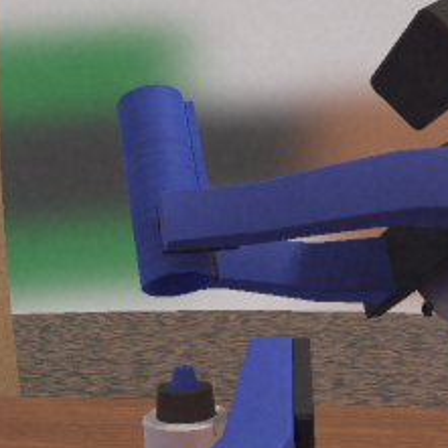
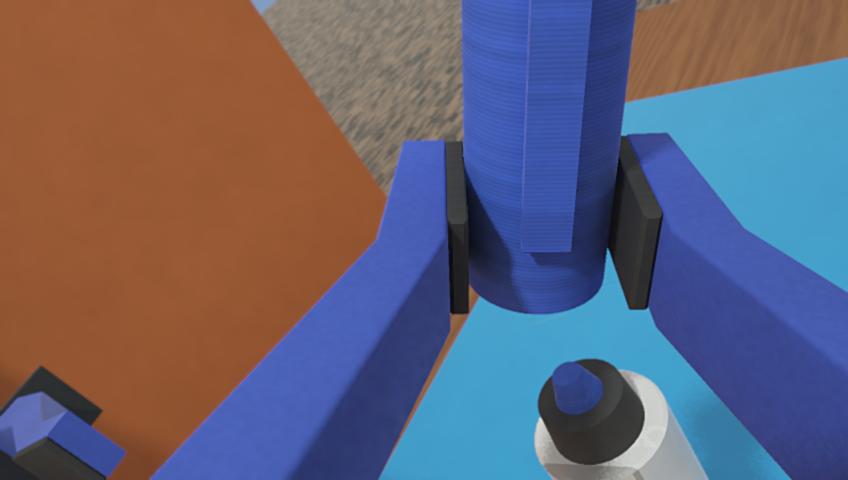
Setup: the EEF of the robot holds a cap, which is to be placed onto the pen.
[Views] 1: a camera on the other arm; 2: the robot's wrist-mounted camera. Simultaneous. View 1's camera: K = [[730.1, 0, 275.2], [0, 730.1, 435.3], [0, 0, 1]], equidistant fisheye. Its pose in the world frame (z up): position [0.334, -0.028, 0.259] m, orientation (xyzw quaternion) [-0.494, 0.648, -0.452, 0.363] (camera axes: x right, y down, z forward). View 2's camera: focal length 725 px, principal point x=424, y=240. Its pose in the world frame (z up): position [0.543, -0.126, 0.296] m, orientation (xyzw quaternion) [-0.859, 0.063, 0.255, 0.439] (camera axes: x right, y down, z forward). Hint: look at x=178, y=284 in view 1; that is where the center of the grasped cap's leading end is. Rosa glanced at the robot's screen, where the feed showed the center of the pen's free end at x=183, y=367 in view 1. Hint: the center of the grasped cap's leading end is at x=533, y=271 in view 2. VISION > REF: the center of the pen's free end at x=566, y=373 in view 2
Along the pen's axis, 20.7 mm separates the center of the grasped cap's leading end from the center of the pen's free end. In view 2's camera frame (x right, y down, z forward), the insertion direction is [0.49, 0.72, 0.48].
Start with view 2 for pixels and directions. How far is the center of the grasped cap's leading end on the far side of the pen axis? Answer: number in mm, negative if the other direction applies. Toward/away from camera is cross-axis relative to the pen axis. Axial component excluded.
-2

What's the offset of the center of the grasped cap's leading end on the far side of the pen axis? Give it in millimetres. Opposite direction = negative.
-2

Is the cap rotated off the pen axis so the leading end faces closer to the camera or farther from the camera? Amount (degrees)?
6.8° farther

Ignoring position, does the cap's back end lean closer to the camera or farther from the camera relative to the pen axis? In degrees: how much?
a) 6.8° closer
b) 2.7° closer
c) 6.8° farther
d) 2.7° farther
a

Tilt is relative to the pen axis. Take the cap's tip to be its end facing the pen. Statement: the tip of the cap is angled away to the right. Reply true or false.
false

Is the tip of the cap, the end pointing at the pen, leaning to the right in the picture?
No
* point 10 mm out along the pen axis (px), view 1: x=181, y=328
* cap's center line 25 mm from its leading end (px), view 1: x=164, y=197
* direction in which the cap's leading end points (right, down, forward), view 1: [0.19, 0.98, -0.11]
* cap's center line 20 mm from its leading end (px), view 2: x=540, y=140
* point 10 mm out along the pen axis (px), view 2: x=539, y=330
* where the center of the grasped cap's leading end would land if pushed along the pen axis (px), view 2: x=591, y=367
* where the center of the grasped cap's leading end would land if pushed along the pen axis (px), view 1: x=182, y=363
